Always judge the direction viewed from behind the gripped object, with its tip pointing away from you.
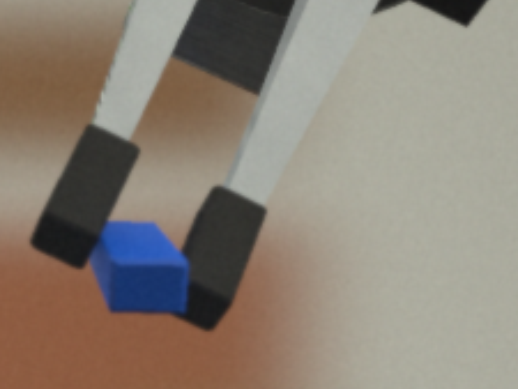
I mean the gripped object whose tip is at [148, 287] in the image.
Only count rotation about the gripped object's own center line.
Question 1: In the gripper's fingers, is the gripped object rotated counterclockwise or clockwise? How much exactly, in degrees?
23° clockwise
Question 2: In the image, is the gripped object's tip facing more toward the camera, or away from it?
toward
